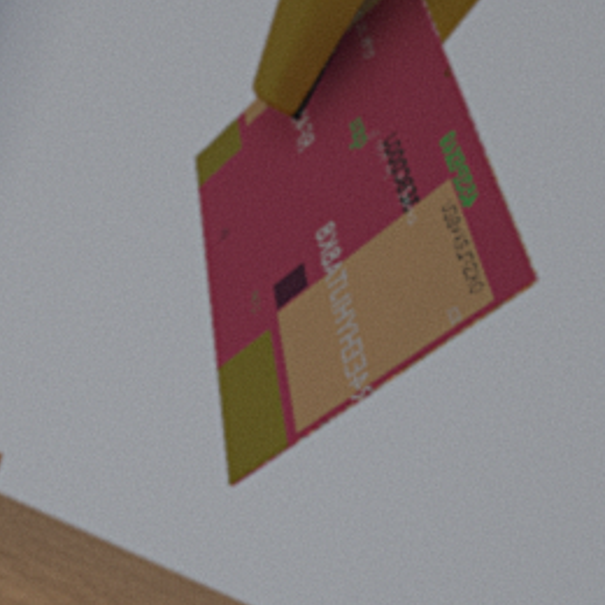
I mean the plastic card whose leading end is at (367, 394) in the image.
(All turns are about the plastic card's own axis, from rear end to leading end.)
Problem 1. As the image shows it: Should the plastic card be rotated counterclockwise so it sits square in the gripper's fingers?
yes

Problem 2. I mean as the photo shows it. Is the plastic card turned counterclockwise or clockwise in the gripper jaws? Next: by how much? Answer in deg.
clockwise, 13 degrees

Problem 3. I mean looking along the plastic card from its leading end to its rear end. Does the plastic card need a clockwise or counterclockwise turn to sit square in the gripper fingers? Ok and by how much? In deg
counterclockwise, 13 degrees
